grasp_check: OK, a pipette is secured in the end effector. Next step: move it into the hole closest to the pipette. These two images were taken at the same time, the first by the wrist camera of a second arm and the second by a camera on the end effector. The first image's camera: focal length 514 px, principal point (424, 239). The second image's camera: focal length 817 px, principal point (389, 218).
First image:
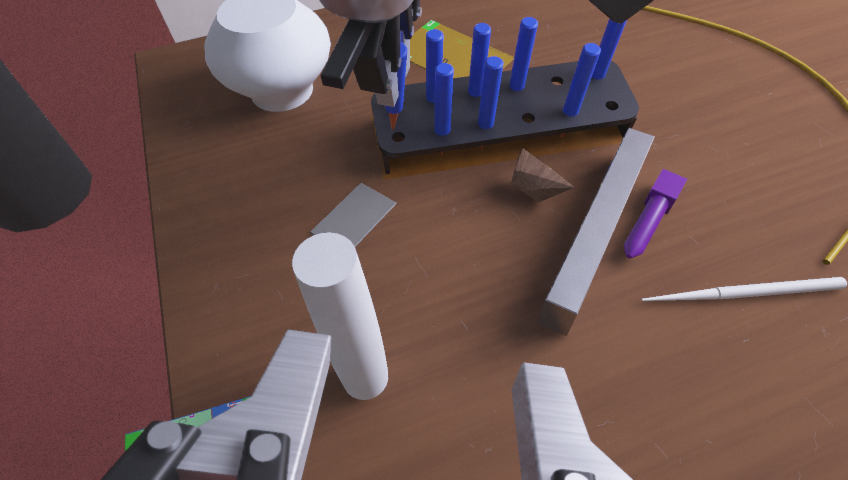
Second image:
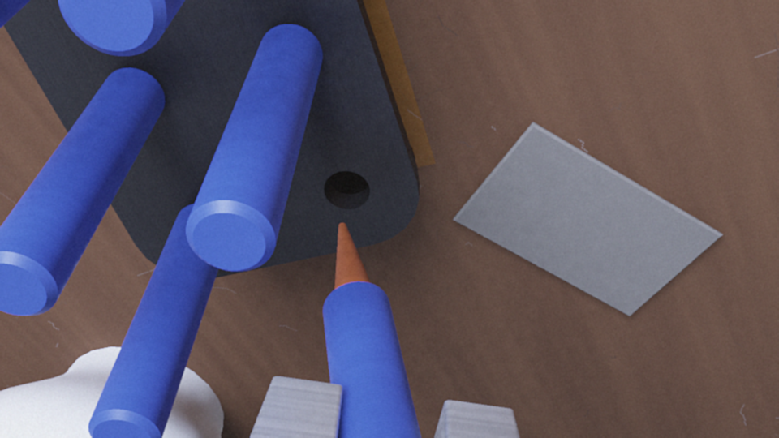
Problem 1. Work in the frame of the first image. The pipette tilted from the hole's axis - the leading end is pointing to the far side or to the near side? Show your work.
If it were straight, the pipette would be seen about 41° from end-on
It's seen about 30° from end-on
Its tail end leans 41 - 30 = 11° to the near side, so its leading end points to the far side
So: far side

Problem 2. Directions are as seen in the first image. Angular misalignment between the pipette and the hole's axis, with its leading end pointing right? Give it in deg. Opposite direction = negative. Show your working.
Leading end at (392, 129)
20 mm back along its center line: (393, 111)
If it were straight, that would be at (390, 106)
The difference has a component of 2.6 px right
At about 1.69 px/mm, that's 2.6 / 1.69 = 1.5 mm
Its tail end leans asin(1.5 / 20) = 4° that way, so its leading end points left
So: -4

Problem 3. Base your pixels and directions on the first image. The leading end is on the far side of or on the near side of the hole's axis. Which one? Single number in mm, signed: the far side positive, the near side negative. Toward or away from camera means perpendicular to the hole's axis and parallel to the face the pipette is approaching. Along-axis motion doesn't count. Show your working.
The first image: leading end at (392, 129), hole at (398, 136)
The second image: leading end at (342, 226), hole at (346, 190)
Let g be the gap along the axis, d the offset away from the first image's camera, and s the offset to the right in the first image
s ≈ -3.2 mm
In the first image it looks 5.0 mm out along the axis: 0.65 g + 0.76 d + 0.01 s = 5.0
In the second image it looks 0.2 mm across the axis (right is positive): -0.94 d - 0.35 s = 0.2
Solving: g = 6.6 mm, d = 1.0 mm
So: 1.0
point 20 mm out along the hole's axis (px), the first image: (396, 115)
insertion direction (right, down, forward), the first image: [0.01, 0.49, 0.87]
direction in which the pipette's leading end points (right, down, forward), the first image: [-0.09, 0.31, 0.95]
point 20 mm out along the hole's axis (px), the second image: (336, 258)
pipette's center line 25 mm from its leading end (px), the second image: (356, 306)
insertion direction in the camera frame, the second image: [0.04, -0.59, 0.81]
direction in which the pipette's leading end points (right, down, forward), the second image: [-0.13, -0.49, 0.86]
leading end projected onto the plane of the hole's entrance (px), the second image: (345, 205)
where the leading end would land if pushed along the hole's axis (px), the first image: (393, 136)
